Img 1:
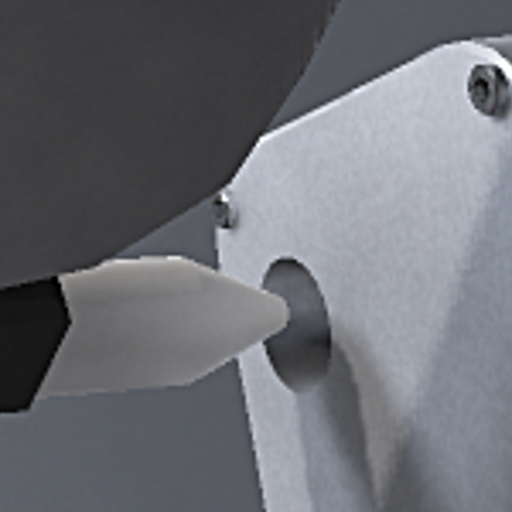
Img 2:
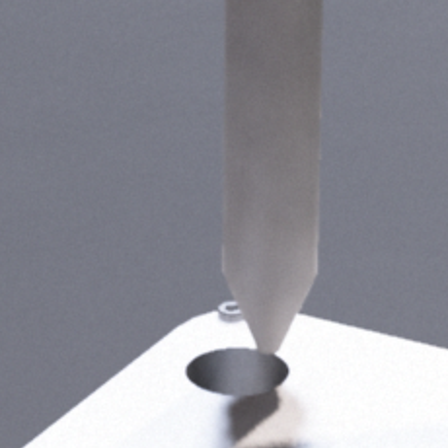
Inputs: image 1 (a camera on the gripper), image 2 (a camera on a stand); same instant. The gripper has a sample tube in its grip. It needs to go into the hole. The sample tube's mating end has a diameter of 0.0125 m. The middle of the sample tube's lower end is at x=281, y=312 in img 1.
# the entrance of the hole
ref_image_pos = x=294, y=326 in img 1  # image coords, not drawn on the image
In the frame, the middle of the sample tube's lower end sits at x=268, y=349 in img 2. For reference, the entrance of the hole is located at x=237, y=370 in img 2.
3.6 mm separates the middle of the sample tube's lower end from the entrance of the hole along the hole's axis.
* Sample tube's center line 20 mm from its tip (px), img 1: x=99, y=326
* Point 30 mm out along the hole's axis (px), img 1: x=32, y=374
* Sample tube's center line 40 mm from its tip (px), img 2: x=273, y=59
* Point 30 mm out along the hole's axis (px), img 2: x=238, y=165
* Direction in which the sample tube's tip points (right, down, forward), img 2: [-0.06, 0.94, 0.34]
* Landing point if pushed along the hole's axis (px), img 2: x=268, y=373
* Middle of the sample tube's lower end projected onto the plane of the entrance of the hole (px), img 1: x=310, y=307
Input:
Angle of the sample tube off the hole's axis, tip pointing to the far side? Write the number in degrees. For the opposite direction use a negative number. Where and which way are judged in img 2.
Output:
-5.8
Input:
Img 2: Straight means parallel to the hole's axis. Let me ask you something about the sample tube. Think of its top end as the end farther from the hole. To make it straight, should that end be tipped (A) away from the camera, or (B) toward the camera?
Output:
B
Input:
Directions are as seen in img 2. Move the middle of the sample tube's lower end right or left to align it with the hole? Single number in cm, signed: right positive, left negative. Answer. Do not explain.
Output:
-0.4
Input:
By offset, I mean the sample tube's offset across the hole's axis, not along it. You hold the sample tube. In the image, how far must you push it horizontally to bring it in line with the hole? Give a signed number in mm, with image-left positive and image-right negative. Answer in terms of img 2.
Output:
+4 mm
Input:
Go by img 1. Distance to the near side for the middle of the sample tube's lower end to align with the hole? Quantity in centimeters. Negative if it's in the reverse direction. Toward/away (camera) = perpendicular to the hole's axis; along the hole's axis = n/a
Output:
-0.4
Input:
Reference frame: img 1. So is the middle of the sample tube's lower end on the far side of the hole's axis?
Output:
No
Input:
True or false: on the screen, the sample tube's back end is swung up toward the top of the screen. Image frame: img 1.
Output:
True
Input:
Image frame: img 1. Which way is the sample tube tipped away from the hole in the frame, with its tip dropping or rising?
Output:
dropping
